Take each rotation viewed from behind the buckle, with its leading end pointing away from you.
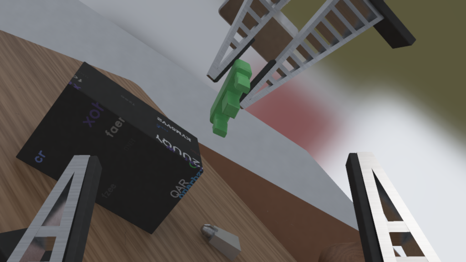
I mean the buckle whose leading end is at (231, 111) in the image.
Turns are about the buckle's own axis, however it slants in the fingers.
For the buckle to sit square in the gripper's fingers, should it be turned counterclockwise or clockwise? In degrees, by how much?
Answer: 19.1° counterclockwise
